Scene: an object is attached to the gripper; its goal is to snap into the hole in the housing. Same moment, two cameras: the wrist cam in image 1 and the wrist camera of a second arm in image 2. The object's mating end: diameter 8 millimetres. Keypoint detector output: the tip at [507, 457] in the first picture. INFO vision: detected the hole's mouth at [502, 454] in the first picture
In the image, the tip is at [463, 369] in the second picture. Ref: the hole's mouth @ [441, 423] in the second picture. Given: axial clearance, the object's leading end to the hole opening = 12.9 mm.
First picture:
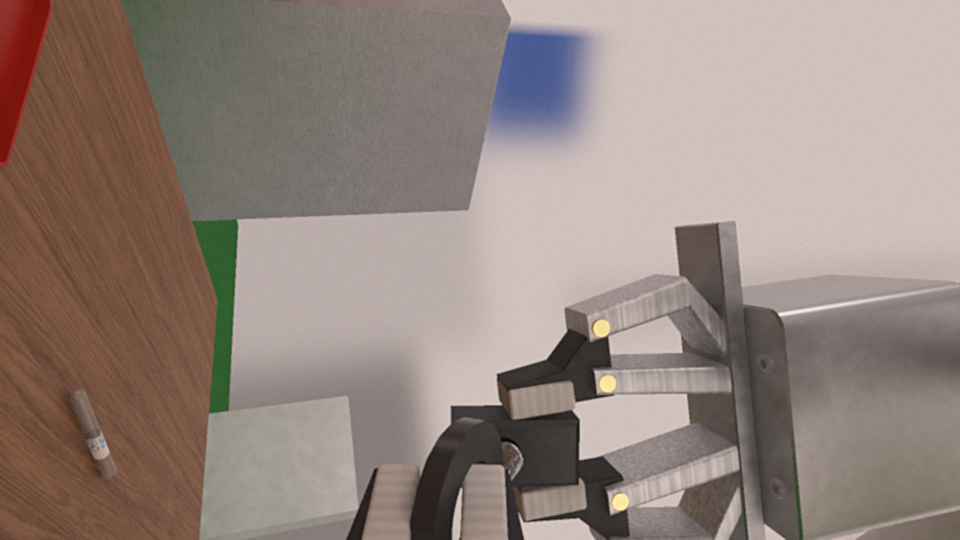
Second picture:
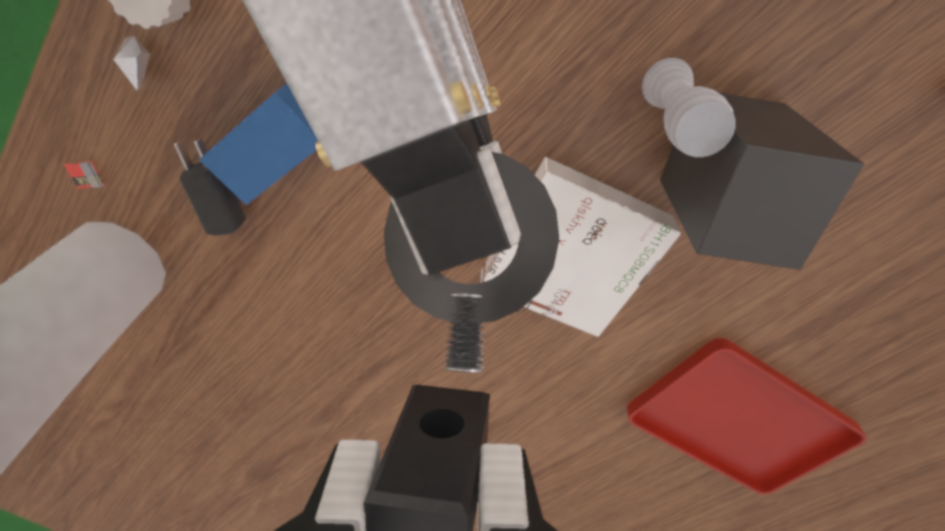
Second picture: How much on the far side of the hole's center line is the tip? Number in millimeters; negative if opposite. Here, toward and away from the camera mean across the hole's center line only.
0
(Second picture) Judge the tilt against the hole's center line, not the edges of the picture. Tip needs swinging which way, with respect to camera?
Away from the camera.
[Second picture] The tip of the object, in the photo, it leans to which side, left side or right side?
left
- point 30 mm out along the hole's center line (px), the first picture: [519, 508]
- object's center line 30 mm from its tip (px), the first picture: [452, 519]
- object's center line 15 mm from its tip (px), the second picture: [468, 291]
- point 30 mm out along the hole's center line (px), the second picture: [444, 287]
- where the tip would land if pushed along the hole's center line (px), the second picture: [461, 424]
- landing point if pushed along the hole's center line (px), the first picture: [501, 439]
